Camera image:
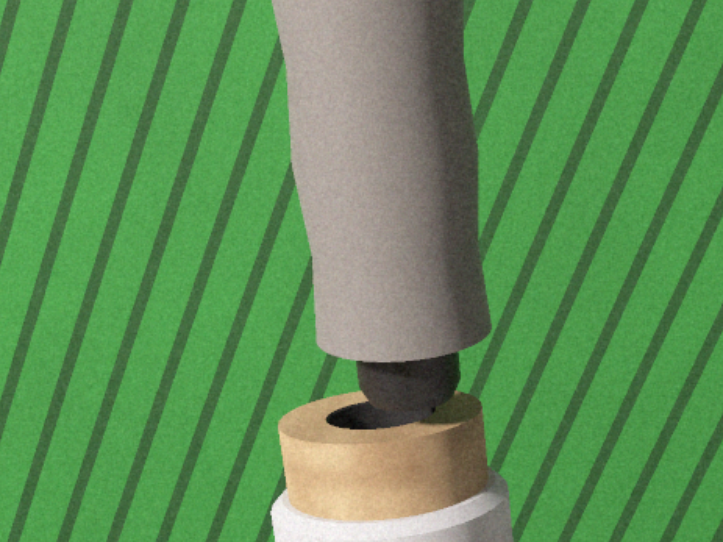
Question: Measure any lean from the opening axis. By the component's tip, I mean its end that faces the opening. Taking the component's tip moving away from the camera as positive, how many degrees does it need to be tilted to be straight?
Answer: -6°
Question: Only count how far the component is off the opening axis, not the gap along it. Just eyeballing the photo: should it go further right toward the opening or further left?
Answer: It should go further left.
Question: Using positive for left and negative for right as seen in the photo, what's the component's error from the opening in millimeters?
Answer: -2 mm
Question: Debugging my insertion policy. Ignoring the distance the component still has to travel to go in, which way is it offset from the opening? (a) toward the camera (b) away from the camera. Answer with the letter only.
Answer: a
